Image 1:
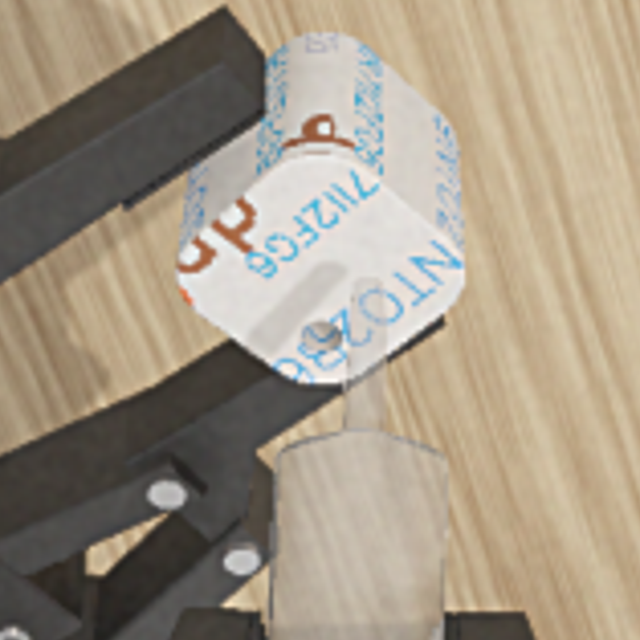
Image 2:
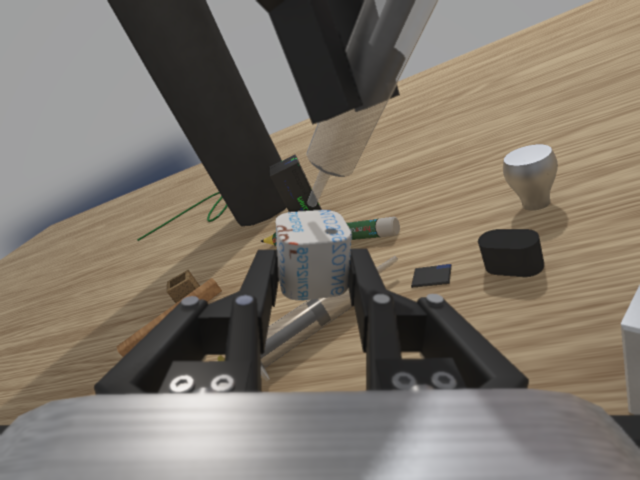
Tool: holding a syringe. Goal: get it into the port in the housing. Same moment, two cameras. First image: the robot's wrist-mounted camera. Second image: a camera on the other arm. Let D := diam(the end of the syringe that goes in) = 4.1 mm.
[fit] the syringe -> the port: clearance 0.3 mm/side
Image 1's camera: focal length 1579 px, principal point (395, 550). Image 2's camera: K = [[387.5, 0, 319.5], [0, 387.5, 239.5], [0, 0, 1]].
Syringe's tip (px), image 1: (368, 284)
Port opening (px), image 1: (321, 337)
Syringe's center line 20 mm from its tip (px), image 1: (361, 470)
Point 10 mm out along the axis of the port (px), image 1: (319, 400)
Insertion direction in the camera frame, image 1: [-0.01, -0.75, 0.66]
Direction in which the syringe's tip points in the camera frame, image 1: [0.03, -0.95, 0.30]
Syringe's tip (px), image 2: (311, 203)
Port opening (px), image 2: (331, 231)
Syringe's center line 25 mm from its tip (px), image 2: (336, 146)
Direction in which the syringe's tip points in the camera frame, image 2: [-0.34, 0.68, 0.65]
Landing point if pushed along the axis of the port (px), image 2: (311, 217)
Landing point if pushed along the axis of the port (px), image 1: (368, 249)

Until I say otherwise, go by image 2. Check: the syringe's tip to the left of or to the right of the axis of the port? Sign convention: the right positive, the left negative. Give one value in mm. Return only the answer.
-7

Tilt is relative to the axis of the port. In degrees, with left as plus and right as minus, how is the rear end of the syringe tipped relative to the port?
-19°

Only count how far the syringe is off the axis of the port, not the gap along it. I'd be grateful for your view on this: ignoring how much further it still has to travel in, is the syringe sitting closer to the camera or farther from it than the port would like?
farther

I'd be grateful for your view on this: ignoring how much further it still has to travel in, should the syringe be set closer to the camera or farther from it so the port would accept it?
closer

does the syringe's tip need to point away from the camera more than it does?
no

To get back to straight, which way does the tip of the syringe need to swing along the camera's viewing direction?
Toward the camera

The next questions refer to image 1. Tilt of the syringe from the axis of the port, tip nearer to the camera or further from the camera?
Nearer

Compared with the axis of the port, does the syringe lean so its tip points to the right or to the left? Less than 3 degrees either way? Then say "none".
none
